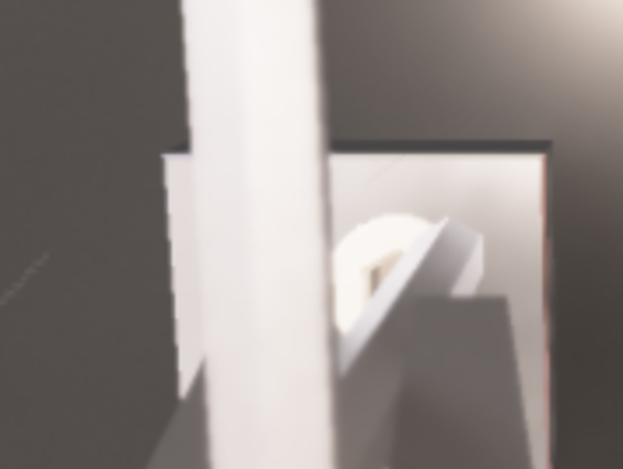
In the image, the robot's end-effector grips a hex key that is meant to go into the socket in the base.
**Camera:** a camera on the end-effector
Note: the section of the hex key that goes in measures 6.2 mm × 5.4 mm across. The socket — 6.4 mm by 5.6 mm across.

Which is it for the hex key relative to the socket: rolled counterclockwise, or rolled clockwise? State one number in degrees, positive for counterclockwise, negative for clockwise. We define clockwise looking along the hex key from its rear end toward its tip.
0.0

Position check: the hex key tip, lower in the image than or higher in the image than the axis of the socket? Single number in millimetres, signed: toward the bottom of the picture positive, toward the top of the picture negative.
-5.9

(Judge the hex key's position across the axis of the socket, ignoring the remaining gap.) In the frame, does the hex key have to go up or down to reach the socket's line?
It has to go down in the frame.
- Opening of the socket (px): (399, 289)
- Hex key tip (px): (451, 252)
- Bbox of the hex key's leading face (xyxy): [418, 218, 483, 287]
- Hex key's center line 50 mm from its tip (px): (363, 397)
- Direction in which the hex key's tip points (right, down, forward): [0.00, -0.26, 0.96]
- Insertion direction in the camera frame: [0.00, -0.26, 0.96]

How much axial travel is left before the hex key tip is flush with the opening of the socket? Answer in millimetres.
Can't tell exactly when looking along the axis: roughly 5 to 24 mm. A look from the side would settle it.
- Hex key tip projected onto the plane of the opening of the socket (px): (467, 225)
